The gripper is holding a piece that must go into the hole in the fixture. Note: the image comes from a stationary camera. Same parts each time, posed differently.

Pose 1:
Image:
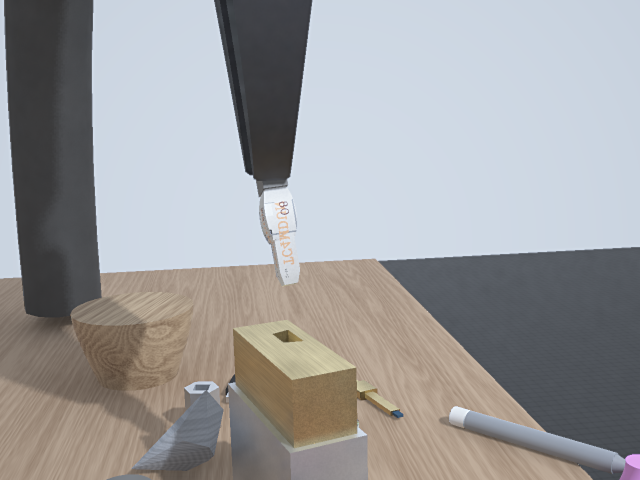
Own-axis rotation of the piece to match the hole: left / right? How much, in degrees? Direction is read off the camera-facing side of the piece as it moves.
11.8° right
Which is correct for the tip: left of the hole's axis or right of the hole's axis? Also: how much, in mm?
2.2 mm right
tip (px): (289, 284)
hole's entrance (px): (286, 336)
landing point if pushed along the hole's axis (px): (291, 336)
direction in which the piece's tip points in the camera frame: [0.18, 0.98, -0.10]

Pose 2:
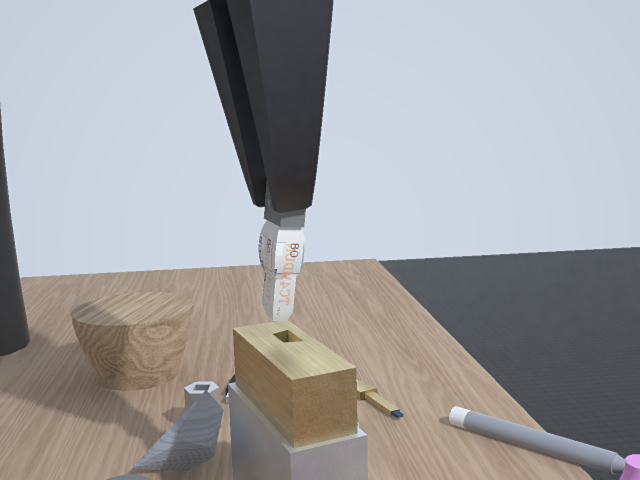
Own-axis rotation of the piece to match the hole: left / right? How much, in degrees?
0.4° right
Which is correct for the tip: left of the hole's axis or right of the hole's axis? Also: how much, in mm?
5.1 mm left
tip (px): (275, 317)
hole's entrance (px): (286, 336)
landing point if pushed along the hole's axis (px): (276, 338)
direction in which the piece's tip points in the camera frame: [-0.09, 0.98, 0.17]

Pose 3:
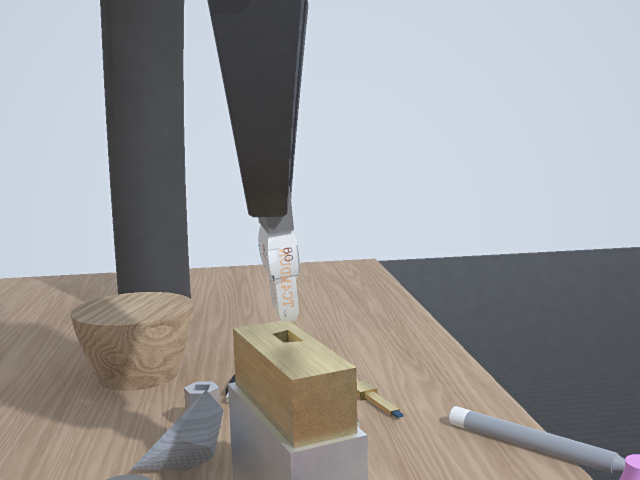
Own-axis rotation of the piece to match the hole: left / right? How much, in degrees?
8.7° right
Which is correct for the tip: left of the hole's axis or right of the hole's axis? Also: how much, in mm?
0.0 mm
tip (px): (286, 317)
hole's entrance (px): (286, 336)
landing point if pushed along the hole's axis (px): (286, 336)
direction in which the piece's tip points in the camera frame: [0.09, 0.95, 0.31]

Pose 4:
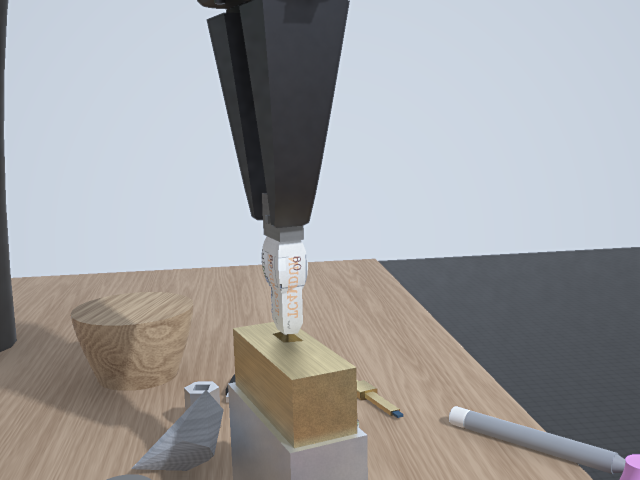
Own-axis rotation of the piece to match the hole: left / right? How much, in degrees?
0.0°
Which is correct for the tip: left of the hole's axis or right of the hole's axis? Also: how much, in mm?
0.0 mm
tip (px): (286, 330)
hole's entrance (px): (286, 336)
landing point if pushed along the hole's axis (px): (286, 336)
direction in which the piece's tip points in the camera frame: [0.02, 0.98, 0.19]

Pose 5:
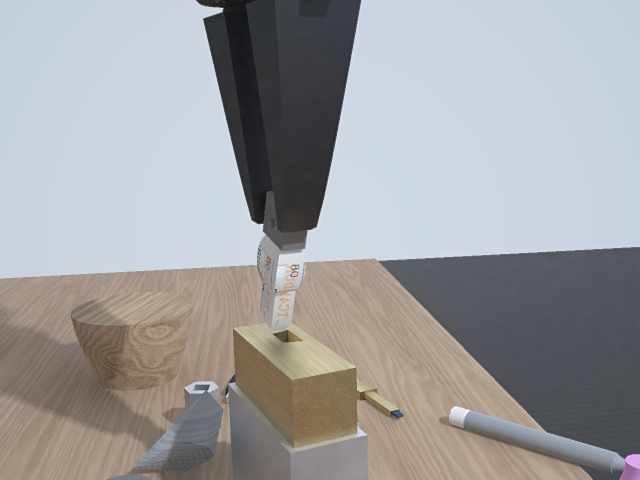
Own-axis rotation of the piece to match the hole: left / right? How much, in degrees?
3.3° left
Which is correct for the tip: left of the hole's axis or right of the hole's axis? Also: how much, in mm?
6.5 mm left
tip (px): (273, 324)
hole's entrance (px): (286, 336)
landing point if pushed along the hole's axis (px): (273, 333)
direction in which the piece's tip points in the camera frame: [-0.13, 0.90, 0.41]

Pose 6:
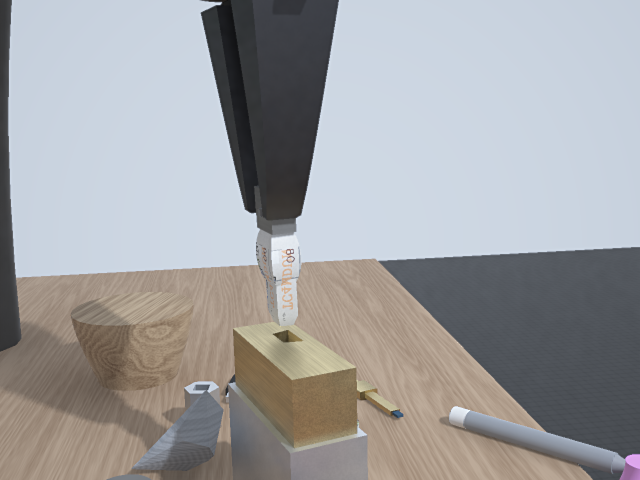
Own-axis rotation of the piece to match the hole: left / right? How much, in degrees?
1.1° right
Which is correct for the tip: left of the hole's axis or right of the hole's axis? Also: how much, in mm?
1.8 mm left
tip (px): (282, 322)
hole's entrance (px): (286, 336)
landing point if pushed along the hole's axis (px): (283, 335)
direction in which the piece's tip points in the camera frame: [0.05, 0.98, 0.21]

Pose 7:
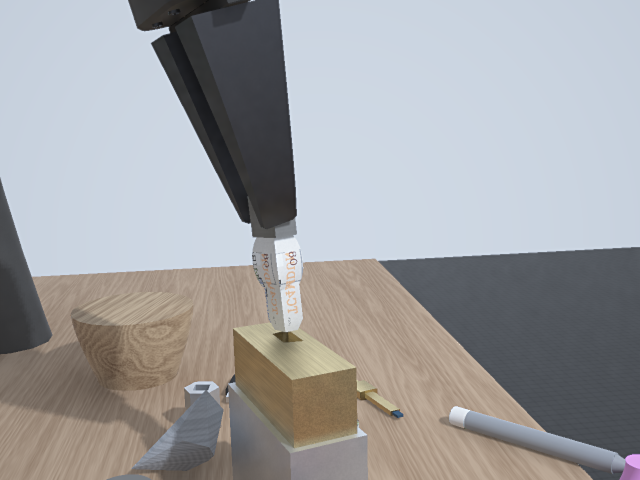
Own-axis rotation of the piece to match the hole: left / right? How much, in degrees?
11.0° left
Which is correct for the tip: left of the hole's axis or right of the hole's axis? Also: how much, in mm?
0.6 mm left
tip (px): (285, 329)
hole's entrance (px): (286, 336)
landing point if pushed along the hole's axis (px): (285, 335)
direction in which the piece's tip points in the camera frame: [0.11, 0.99, 0.10]

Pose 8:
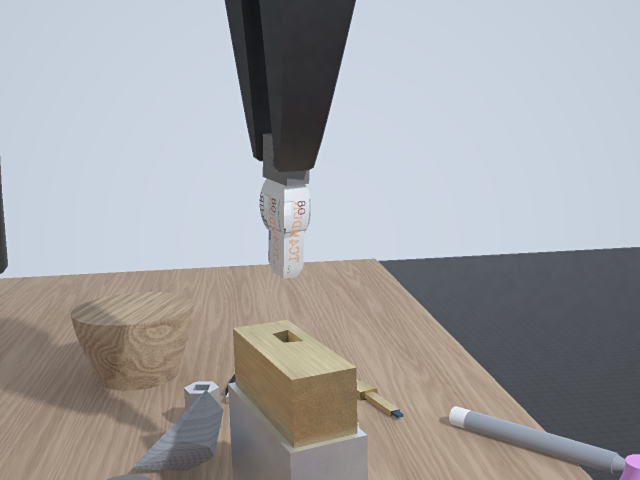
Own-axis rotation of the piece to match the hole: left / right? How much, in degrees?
8.8° left
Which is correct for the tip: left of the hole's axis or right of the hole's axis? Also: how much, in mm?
0.3 mm left
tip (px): (283, 274)
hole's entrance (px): (286, 336)
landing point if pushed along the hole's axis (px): (286, 335)
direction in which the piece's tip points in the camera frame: [-0.03, 0.96, 0.29]
